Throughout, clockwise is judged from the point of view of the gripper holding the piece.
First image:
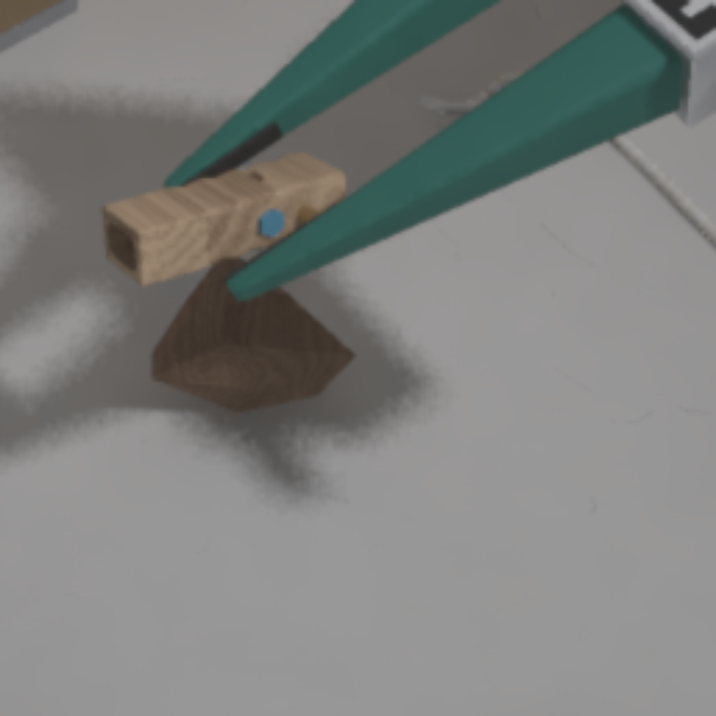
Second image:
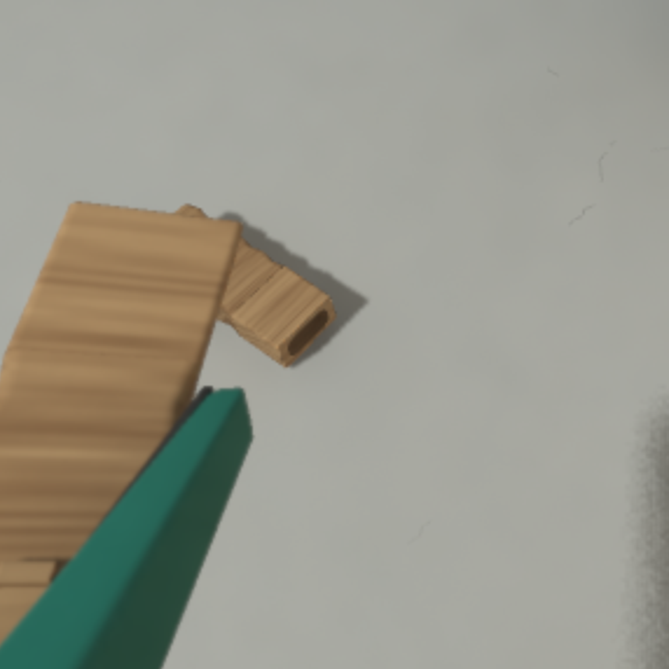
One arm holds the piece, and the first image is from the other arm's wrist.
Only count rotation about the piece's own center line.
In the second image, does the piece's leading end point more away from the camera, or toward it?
away

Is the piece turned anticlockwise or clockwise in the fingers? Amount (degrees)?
clockwise, 28°

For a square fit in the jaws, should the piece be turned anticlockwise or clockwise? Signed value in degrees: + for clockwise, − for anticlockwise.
-28
